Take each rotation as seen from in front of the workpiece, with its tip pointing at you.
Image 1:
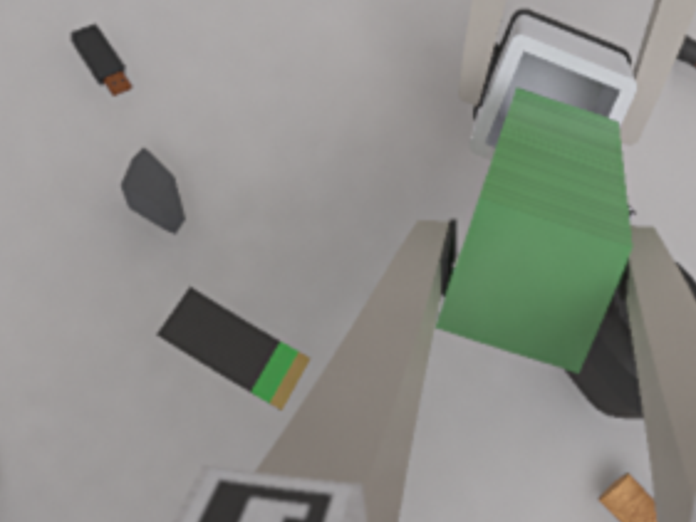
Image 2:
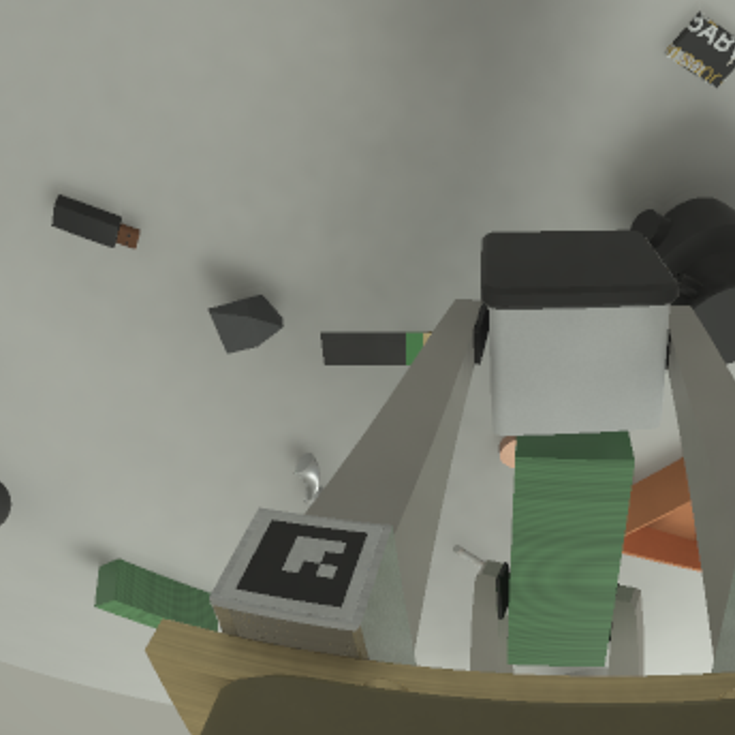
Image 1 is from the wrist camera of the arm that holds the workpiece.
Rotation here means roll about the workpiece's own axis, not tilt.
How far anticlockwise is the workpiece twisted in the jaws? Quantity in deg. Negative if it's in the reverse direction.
+17.1
